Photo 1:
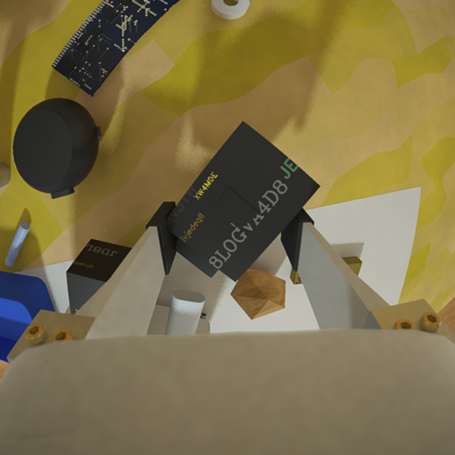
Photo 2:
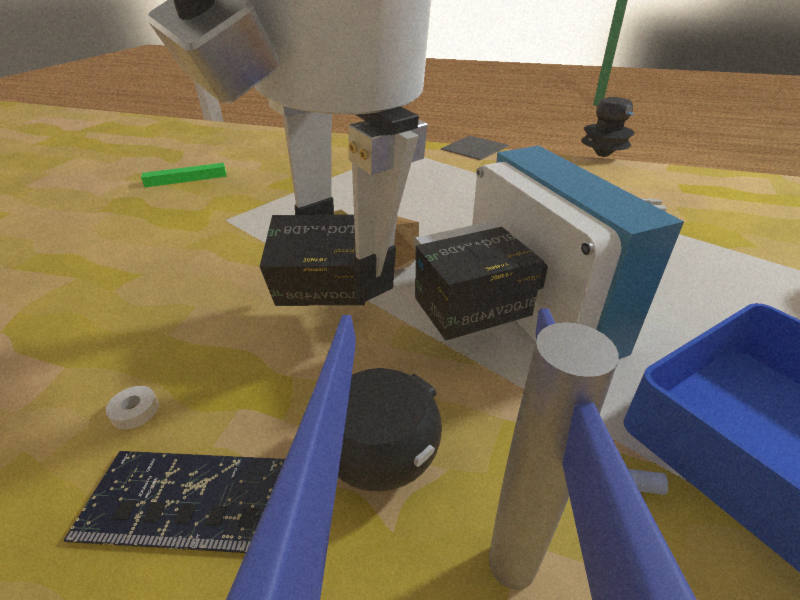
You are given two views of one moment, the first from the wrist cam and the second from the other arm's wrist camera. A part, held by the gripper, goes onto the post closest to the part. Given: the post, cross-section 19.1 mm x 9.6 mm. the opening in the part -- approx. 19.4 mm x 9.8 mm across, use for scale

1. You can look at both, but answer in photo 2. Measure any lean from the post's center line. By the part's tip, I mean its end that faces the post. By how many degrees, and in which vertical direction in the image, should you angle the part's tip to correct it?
12° up
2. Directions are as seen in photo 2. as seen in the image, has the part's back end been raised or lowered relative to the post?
it's been raised.
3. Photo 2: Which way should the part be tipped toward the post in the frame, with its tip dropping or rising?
rising
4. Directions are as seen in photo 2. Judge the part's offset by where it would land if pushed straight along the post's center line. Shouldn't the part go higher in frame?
Yes
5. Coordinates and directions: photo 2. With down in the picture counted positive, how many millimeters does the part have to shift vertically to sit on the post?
-2.0 mm
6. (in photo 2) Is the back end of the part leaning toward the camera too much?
No
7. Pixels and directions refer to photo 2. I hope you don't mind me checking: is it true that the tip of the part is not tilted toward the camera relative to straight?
No
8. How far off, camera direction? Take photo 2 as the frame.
1.5 mm too close to the camera.
